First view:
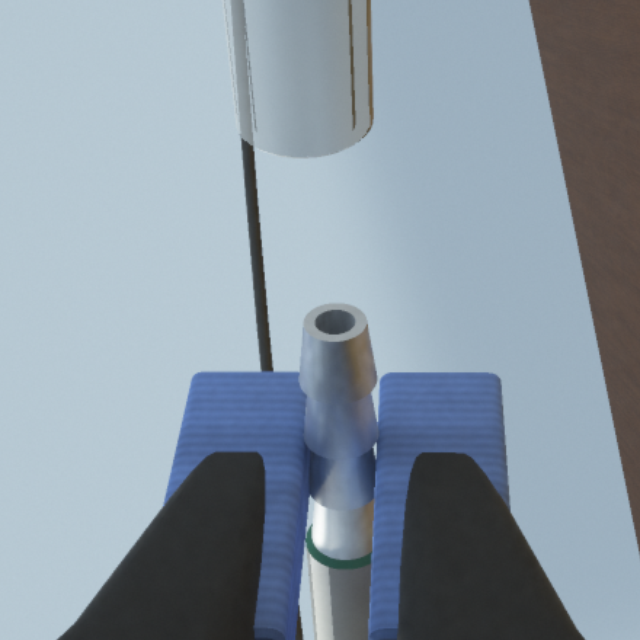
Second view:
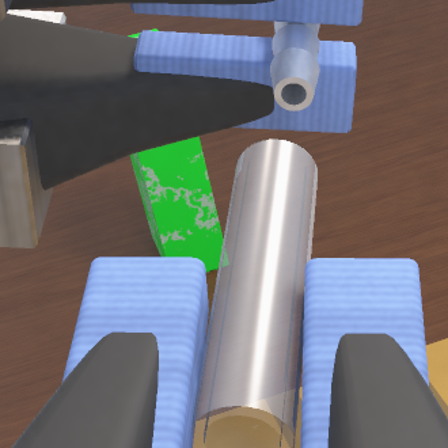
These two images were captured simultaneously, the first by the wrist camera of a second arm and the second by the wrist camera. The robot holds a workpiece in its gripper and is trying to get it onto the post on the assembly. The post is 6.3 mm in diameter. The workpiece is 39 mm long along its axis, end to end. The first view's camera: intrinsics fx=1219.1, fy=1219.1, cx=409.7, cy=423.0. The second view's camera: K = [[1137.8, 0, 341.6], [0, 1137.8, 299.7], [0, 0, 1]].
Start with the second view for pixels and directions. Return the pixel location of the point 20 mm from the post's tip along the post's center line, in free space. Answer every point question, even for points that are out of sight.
(289, 193)
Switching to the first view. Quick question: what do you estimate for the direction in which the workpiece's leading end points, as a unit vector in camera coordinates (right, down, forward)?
[0.00, 0.71, 0.70]
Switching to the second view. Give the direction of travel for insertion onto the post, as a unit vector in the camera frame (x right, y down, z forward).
[-0.01, -0.68, 0.73]
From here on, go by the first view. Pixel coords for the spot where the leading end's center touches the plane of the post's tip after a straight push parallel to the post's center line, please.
(319, 333)
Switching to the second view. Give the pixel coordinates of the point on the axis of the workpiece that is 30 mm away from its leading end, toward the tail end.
(251, 367)
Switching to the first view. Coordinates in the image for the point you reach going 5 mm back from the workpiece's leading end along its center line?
(300, 53)
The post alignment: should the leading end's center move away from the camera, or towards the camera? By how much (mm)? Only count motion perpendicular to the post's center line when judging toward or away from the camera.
Away, 1 mm
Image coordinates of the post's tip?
(335, 322)
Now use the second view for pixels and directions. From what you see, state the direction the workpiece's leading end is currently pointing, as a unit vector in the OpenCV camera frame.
[0.04, -0.68, 0.73]
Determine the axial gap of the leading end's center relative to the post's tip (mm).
18 mm
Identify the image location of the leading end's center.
(277, 171)
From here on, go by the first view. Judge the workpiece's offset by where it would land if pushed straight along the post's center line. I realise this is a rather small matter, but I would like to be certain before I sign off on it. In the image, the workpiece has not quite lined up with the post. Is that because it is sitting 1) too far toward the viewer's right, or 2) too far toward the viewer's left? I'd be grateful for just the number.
2
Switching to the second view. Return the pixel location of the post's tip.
(293, 94)
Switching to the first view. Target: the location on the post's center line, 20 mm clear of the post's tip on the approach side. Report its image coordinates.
(321, 79)
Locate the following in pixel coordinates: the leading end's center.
(305, 123)
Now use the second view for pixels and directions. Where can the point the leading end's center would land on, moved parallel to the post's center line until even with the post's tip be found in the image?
(282, 85)
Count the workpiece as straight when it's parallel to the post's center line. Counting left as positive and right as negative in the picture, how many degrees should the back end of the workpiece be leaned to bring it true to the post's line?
-2°
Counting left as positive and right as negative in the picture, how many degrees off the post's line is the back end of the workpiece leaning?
2°
